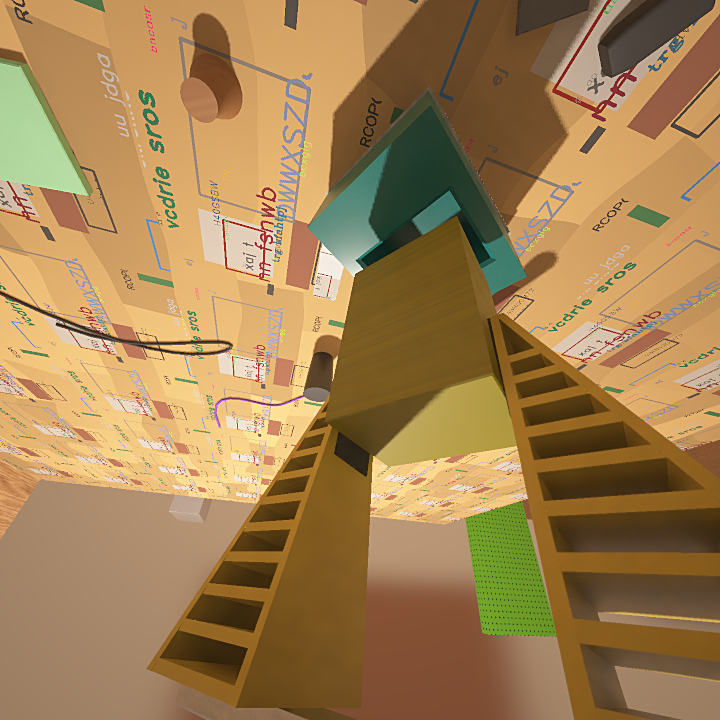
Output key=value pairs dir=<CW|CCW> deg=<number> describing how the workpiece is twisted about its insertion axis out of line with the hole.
dir=CW deg=6.7
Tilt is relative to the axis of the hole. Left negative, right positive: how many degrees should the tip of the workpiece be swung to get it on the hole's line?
1.6°
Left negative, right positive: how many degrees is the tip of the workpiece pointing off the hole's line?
-1.6°
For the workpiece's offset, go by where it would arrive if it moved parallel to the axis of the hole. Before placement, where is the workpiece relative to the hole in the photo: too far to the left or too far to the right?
It's too far to the left.
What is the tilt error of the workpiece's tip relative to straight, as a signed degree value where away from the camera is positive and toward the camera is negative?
-3.0°
